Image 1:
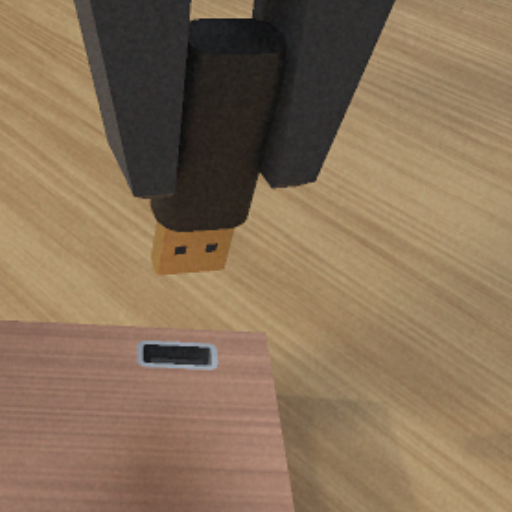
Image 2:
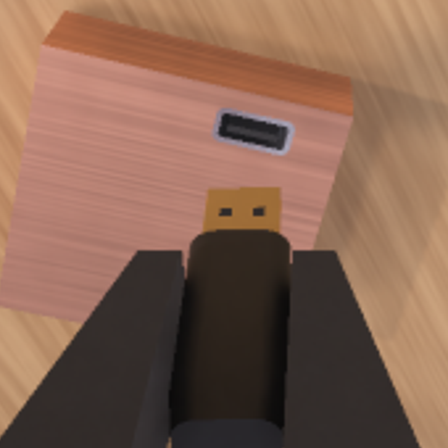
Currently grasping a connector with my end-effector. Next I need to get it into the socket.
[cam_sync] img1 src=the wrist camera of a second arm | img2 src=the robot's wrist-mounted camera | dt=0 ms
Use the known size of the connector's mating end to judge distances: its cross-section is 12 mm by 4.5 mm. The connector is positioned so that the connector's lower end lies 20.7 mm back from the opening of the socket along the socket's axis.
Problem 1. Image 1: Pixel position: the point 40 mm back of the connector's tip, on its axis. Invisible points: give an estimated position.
(231, 53)
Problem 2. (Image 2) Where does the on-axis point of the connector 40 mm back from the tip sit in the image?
(228, 423)
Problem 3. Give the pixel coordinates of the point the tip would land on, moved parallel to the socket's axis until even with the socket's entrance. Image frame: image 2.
(253, 132)
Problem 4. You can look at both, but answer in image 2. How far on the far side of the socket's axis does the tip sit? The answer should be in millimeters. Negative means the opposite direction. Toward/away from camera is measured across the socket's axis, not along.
0
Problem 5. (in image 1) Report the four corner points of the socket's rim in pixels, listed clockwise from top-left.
(143, 344), (210, 347), (212, 366), (142, 362)
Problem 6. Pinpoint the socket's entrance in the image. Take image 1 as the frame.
(177, 355)
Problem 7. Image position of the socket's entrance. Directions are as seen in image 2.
(253, 131)
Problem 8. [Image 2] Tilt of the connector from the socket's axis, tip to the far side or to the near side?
Near side
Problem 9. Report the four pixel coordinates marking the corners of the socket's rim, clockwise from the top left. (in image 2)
(223, 112), (289, 127), (283, 150), (217, 135)
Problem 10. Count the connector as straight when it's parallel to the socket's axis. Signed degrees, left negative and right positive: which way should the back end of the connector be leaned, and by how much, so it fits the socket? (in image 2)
-2°
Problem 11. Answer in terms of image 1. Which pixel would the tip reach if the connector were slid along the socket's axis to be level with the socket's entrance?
(177, 355)
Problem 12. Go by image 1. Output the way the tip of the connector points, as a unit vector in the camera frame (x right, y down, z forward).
[-0.12, 0.68, 0.72]
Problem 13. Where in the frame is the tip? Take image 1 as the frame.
(187, 264)
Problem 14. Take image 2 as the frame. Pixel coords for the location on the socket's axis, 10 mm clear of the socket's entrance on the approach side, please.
(249, 160)
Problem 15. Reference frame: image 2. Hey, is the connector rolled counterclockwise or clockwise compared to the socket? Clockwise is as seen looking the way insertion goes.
Counterclockwise
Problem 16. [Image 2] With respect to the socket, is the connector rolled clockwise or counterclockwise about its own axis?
Counterclockwise
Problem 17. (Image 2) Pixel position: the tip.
(244, 197)
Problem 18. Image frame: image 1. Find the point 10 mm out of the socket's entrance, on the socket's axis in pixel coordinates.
(182, 312)
